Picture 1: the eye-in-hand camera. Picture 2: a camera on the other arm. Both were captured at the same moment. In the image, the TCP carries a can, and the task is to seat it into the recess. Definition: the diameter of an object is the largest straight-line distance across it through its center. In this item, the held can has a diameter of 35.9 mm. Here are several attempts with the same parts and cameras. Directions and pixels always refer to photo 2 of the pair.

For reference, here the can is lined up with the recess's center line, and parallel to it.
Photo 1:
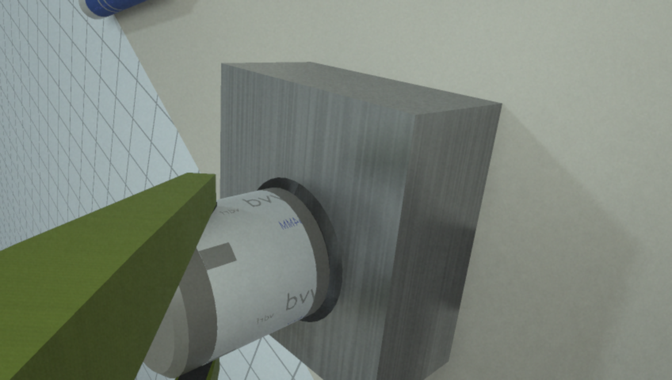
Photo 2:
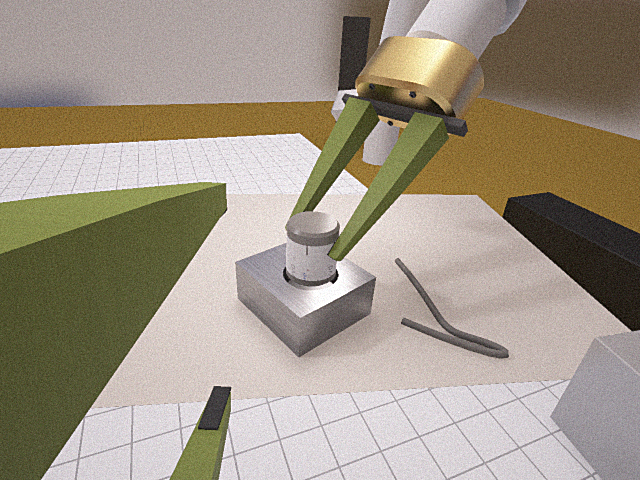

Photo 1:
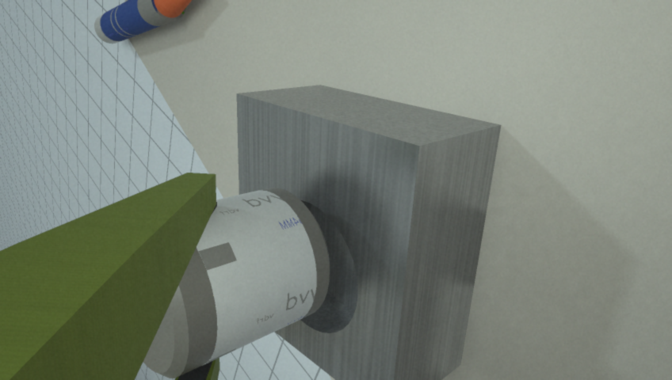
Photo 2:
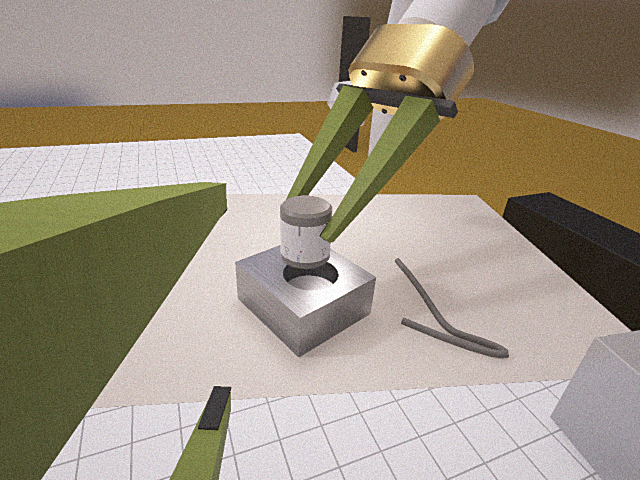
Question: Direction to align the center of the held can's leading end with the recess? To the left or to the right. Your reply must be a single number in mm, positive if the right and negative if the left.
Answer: 4.6
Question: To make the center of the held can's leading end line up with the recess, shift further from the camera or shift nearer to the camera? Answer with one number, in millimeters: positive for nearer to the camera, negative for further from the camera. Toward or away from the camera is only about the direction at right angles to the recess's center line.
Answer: 7.9
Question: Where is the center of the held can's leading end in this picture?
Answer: [305, 257]

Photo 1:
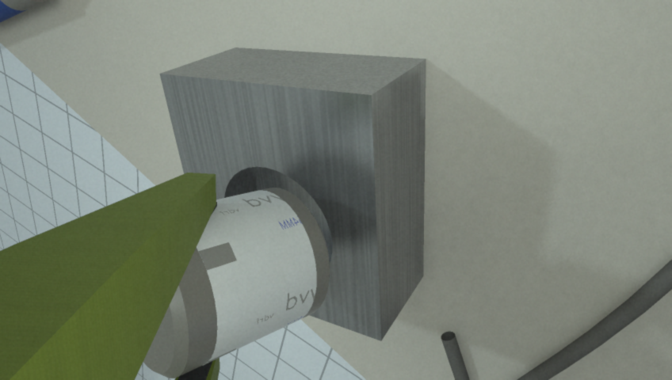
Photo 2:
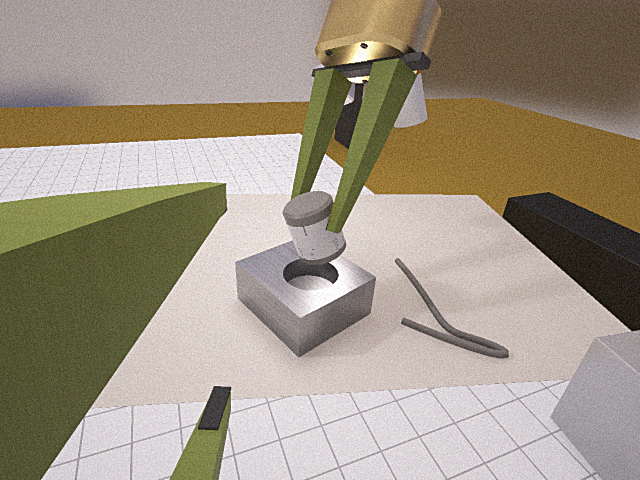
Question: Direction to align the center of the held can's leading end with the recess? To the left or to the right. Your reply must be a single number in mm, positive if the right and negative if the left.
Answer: -8.3
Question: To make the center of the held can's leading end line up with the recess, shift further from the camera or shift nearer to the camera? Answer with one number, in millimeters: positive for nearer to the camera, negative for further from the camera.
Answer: 11.6
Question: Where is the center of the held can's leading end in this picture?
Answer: [323, 251]

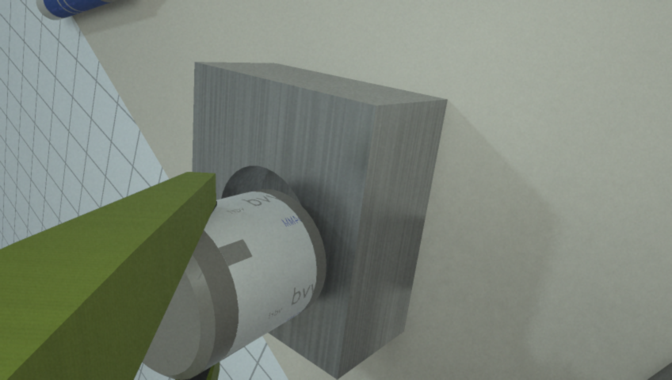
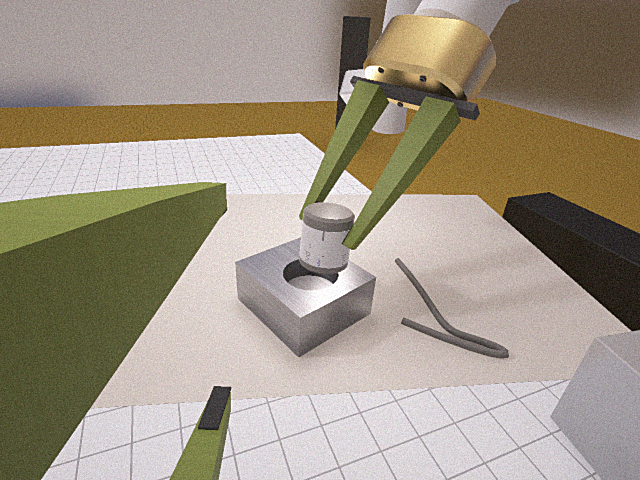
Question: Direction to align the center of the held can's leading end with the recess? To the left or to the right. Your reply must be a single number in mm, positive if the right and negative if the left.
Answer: -8.5
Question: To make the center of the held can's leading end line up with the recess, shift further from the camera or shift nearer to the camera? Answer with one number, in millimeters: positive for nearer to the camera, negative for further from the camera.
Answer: 7.6
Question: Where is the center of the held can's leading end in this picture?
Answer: [323, 263]

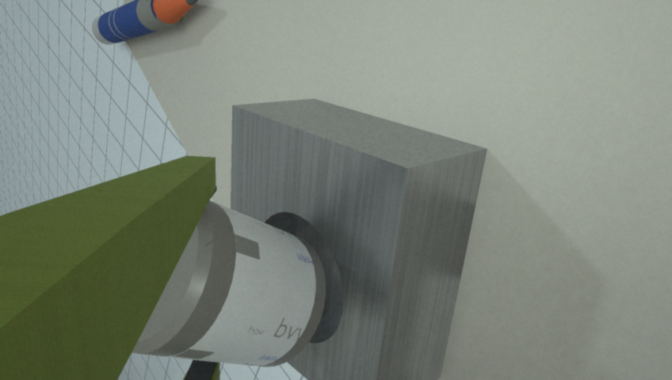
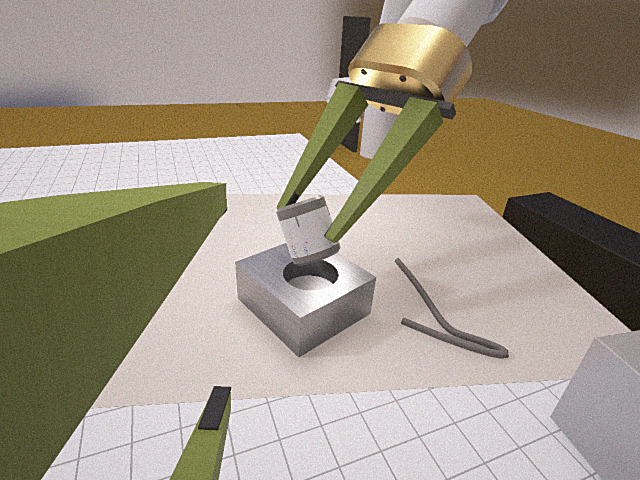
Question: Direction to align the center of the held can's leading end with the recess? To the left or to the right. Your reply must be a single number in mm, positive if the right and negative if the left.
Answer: -4.4
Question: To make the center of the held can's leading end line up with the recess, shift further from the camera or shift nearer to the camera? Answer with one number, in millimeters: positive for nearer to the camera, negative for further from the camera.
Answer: 4.1
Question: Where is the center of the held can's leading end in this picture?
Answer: [317, 257]
